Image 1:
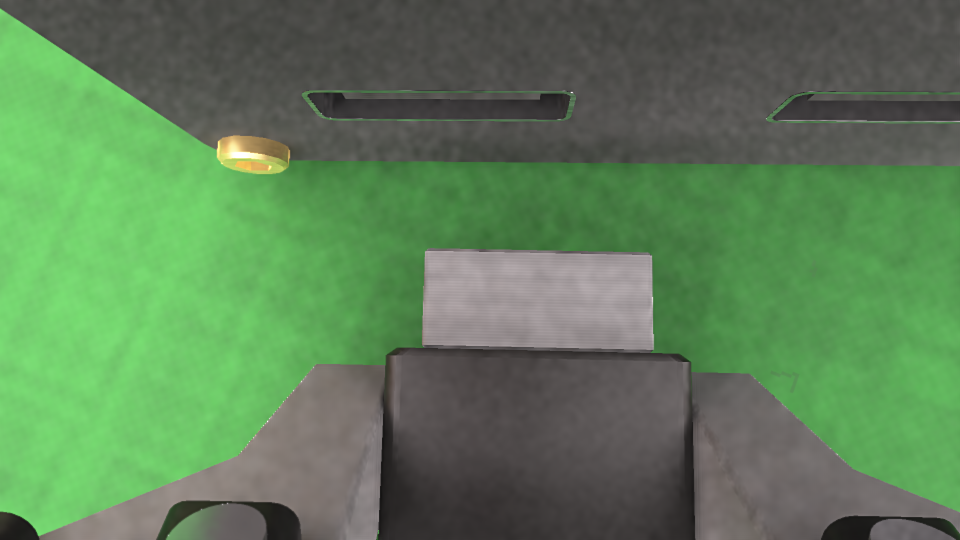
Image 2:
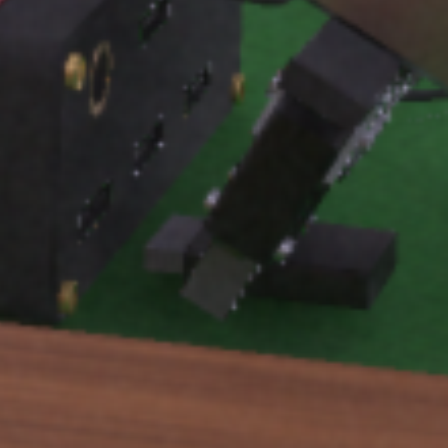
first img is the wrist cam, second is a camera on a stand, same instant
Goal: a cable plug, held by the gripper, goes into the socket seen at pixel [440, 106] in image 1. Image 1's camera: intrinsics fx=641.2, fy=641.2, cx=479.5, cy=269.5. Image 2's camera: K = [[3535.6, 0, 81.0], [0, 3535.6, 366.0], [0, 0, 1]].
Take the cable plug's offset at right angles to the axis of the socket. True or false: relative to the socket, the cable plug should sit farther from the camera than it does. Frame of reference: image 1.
False
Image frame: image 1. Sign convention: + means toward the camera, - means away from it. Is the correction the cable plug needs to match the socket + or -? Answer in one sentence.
The correction is +.
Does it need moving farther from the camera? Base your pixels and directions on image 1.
No.
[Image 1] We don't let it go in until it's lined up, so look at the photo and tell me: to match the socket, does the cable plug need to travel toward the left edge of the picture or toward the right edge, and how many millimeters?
Toward the left edge, 7.6 mm
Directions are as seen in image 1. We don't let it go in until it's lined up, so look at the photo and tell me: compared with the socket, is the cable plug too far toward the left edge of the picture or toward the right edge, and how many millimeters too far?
Toward the right edge, 7.6 mm
